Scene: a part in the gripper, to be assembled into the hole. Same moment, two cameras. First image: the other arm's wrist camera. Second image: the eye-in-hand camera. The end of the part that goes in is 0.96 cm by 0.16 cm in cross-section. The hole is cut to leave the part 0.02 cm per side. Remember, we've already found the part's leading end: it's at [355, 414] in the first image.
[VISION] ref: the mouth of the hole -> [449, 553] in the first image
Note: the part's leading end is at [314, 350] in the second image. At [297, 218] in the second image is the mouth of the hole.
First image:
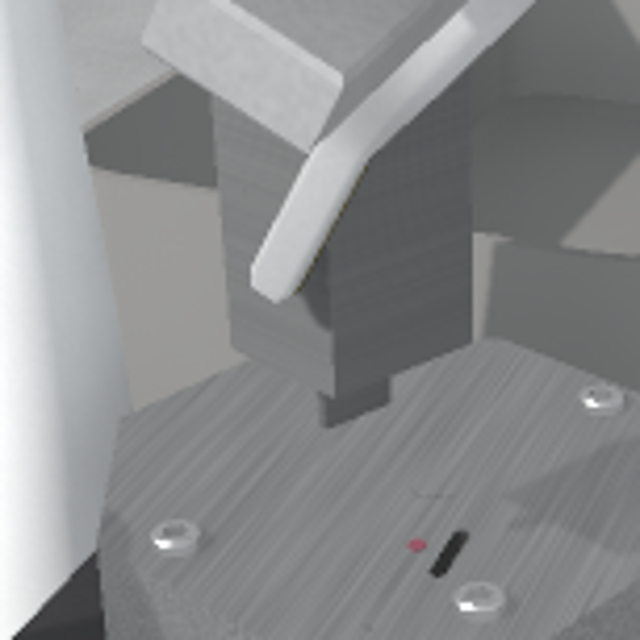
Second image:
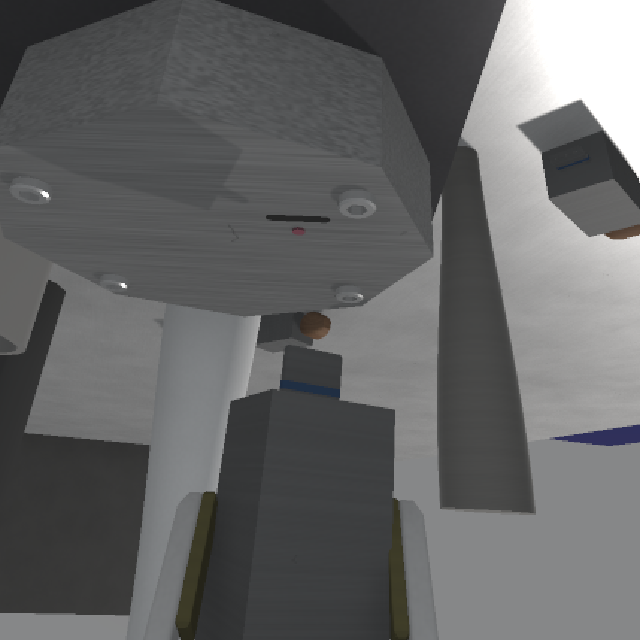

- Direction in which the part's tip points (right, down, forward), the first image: [0.05, 0.87, 0.49]
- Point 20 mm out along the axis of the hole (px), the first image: [451, 393]
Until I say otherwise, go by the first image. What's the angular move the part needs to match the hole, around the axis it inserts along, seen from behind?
27.8 degrees counterclockwise
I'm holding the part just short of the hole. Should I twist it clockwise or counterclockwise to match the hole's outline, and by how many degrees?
Counterclockwise, 27.8 degrees.
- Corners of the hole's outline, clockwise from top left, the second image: [265, 214], [329, 217], [329, 223], [266, 220]
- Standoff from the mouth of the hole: 18 mm
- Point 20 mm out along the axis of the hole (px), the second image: [286, 348]
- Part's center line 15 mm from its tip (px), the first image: [349, 283]
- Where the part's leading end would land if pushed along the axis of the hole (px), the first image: [357, 552]
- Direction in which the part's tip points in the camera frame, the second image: [0.09, -0.89, 0.45]
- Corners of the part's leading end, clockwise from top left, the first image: [318, 425], [382, 398], [391, 403], [327, 430]
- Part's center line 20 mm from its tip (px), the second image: [301, 498]
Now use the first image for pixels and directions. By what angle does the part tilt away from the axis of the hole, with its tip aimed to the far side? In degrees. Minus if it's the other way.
-2.3
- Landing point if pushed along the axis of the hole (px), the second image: [320, 246]
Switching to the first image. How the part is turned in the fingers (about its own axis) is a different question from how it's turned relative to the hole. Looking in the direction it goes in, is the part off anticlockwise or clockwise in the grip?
clockwise
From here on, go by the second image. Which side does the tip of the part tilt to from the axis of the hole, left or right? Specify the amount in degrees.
1.5 deg right
